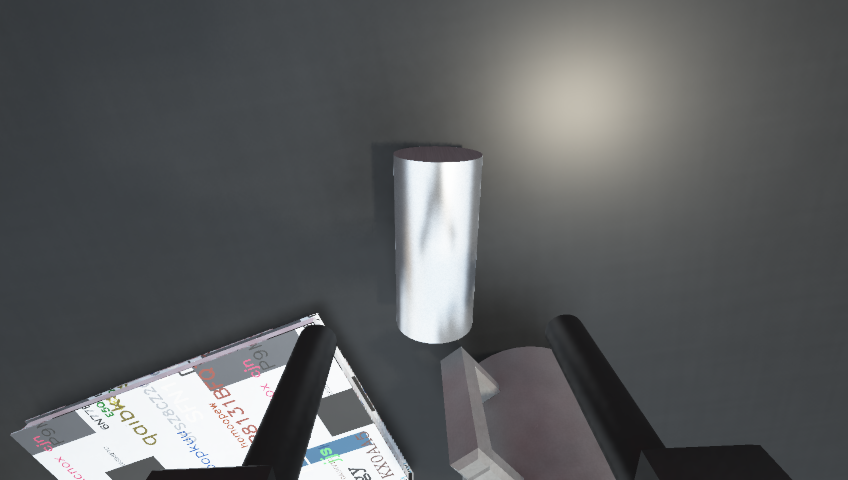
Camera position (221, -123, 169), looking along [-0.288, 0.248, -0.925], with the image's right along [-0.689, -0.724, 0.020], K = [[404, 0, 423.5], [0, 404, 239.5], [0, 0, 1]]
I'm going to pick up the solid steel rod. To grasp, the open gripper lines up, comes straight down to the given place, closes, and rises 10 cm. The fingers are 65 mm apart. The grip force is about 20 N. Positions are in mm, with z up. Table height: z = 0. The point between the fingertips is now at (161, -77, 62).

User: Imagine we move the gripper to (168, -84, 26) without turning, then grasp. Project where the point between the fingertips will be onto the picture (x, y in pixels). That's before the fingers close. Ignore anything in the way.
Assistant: (438, 255)

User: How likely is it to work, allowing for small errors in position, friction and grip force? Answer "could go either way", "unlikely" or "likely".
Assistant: unlikely

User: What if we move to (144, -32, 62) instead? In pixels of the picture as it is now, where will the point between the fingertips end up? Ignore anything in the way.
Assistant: (383, 435)

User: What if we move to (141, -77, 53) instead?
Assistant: (477, 350)

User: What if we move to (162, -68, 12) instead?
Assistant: (418, 275)
